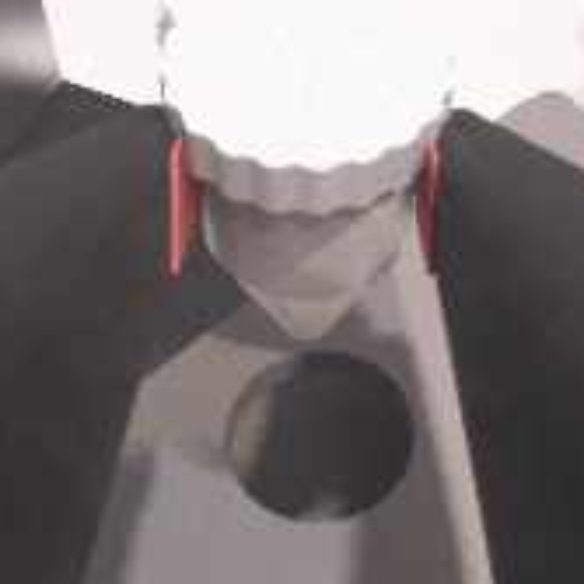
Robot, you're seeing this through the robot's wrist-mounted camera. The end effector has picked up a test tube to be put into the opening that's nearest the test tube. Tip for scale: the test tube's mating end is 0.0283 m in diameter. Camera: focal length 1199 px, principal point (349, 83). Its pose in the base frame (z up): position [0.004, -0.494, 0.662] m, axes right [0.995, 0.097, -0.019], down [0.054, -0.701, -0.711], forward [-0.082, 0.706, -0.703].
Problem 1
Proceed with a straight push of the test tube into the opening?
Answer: Not yet. Swing the test tube's top 3° left, pivoting on its tip. Shift the test tube 0.7 mm right and 11.7 mm towards the camera. Then push it straight in.

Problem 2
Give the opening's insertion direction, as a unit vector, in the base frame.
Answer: [0.00, 0.00, -1.00]

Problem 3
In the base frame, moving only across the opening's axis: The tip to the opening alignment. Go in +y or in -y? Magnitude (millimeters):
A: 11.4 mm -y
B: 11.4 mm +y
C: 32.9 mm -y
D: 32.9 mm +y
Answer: A

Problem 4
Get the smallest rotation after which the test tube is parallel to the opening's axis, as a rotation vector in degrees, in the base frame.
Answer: [0, -3, 0]
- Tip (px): (307, 321)
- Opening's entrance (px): (320, 432)
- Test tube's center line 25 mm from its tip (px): (307, 217)
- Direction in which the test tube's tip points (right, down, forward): [-0.03, 0.71, 0.70]
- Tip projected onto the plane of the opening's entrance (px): (310, 365)
